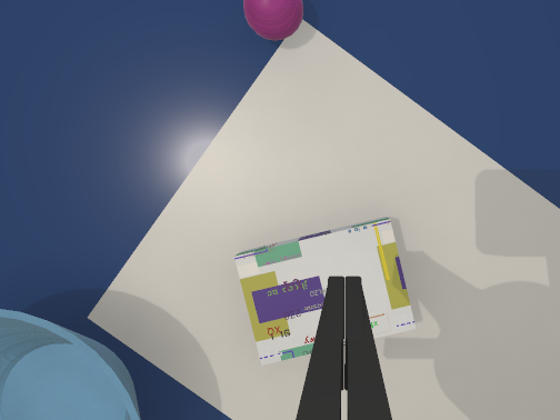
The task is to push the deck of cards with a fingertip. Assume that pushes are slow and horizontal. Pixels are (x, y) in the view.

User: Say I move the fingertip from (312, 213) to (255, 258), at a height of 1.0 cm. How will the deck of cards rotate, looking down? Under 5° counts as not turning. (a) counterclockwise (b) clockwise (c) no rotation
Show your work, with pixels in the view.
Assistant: In the view, it goes mostly left.
The center of mass is at (326, 288).
The push's line passes above the center of mass.
Pushing left, above the center of mass, turns it counterclockwise.
Answer: a
